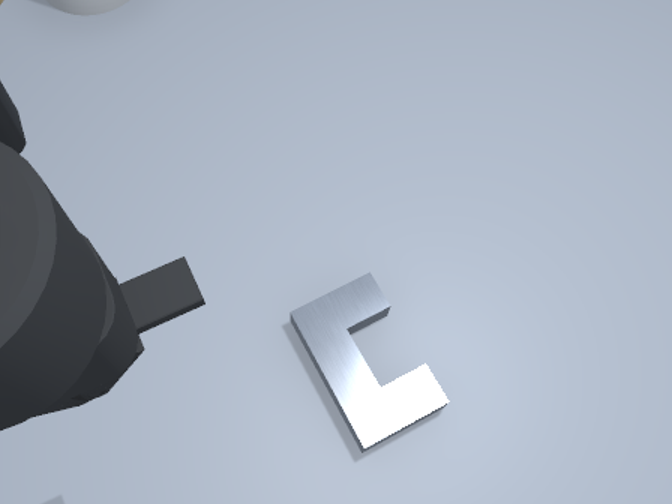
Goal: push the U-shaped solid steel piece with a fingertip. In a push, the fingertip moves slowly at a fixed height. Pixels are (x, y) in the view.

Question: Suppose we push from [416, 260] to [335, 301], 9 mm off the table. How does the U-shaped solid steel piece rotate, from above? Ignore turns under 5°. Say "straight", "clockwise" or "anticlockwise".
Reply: anticlockwise
